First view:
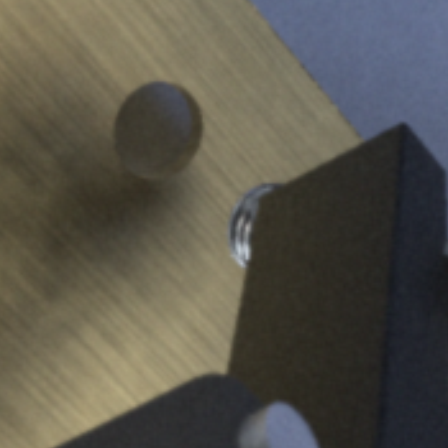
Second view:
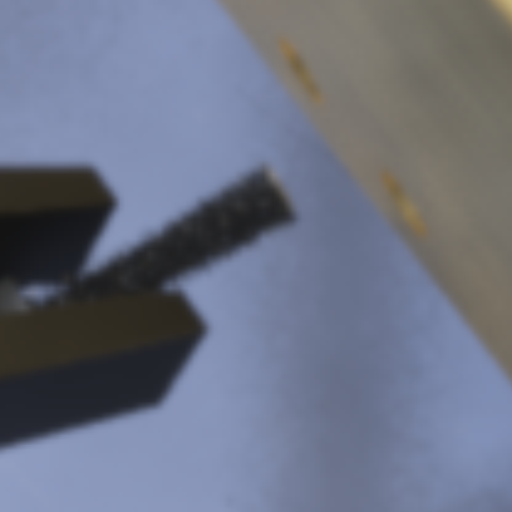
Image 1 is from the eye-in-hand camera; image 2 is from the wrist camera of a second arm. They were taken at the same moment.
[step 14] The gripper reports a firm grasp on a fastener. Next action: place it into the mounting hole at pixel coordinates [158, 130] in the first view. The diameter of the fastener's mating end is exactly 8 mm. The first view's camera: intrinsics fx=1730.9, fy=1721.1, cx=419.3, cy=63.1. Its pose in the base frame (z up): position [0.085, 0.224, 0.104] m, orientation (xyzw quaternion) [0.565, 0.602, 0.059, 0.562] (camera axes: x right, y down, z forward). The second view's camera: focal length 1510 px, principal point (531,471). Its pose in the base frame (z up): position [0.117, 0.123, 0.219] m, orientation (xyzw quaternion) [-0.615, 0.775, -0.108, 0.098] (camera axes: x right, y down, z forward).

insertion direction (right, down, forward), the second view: [0.81, -0.57, 0.16]
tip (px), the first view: (263,226)
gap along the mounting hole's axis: 10.3 mm
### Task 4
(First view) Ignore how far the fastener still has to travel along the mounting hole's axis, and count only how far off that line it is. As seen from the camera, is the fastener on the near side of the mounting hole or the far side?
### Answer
far
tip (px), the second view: (281,191)
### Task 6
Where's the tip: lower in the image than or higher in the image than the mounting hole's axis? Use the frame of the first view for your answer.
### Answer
lower
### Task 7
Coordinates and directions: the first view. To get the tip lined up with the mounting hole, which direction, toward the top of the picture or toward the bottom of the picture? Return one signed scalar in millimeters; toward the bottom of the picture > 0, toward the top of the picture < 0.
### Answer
-5.5
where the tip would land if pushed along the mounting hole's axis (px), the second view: (359,141)
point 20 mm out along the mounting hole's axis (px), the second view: (253,303)
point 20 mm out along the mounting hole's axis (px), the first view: (275,160)
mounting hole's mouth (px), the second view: (404,204)
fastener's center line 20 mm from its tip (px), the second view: (122,282)
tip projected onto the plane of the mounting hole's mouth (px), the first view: (205,207)
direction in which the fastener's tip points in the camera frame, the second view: [0.84, -0.53, 0.16]
